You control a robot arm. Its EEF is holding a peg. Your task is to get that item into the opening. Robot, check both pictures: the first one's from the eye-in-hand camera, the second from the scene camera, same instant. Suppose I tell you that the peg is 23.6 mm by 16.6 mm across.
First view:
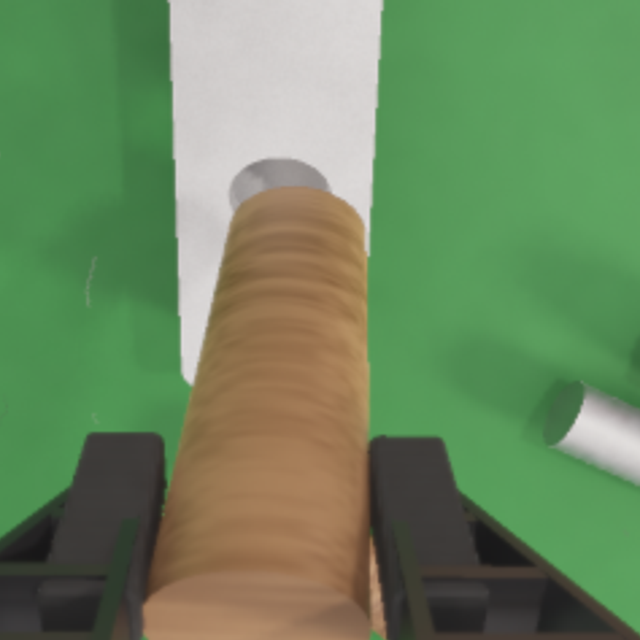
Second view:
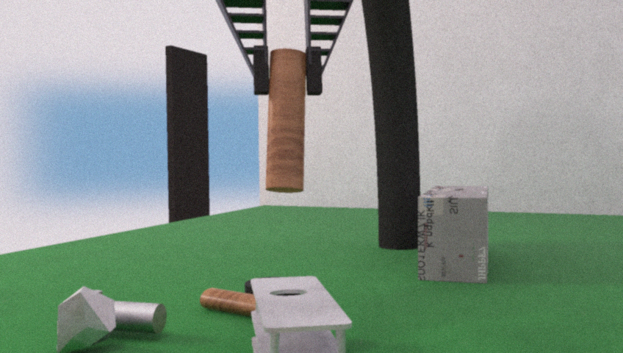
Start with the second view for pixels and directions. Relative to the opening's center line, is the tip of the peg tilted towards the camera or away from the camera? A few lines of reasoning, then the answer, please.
If it were straight, the peg would be seen about 86° from end-on
It's seen about 102° from end-on
Its rear end leans 102 - 86 = 16° away from the camera, so its tip points towards the camera
Final answer: towards
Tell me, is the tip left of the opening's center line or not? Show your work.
Tip at (284,190), opening at (288,292)
Gap along the axis ≈ 63.9 mm
Pushed straight in, it lands at (285,293)
Its miss has a component of 3.1 px left
Scale that way ≈ 1.62 px/mm
Offset = 3.1 / 1.62 = 1.9 mm
Final answer: yes
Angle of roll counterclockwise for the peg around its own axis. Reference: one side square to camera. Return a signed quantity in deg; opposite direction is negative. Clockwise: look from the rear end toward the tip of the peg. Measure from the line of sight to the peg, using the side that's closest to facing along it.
+6
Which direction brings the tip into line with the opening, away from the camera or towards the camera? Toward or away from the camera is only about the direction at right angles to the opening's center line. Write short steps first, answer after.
Tip at (284,190), opening at (288,292)
Gap along the axis ≈ 63.9 mm
Pushed straight in, it lands at (285,293)
Its miss has a component of 1.2 px towards the camera
Scale that way ≈ 0.38 px/mm
Offset = 1.2 / 0.38 = 3.2 mm
Final answer: away
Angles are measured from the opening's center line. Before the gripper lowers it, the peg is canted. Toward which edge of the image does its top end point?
Right
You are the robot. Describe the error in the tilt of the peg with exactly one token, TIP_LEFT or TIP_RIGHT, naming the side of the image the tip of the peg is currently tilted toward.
TIP_LEFT
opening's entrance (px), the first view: (280,196)
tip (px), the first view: (297,233)
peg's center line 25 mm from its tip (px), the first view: (289,307)
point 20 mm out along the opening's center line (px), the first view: (281,210)
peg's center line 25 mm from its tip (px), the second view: (285,150)
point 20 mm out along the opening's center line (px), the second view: (288,260)
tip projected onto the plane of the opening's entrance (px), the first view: (290,183)
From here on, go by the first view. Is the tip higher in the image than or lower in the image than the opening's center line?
higher
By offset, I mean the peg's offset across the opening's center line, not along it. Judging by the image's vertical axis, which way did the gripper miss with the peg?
Up
